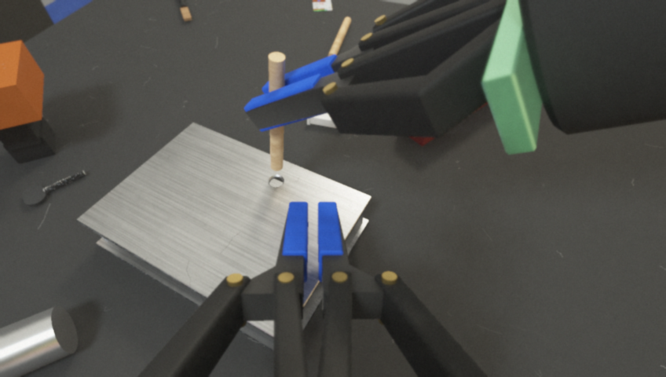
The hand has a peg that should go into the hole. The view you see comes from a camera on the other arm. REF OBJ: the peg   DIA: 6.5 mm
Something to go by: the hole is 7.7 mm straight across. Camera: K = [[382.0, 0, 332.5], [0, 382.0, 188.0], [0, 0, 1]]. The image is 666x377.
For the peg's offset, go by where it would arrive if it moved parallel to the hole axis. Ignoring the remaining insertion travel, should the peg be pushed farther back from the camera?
No.
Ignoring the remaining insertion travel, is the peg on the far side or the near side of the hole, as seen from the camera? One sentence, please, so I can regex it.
It is on the far side.
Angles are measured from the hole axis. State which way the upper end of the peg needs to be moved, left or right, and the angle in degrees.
Left, 6 degrees
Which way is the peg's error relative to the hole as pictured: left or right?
Right
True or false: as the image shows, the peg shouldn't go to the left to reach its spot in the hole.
False
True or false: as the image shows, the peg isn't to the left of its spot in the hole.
True
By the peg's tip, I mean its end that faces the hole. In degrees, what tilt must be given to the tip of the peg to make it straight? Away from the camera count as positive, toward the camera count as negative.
-3°
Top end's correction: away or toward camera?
away
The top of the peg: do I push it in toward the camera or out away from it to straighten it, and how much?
Out away from the camera, 3 degrees
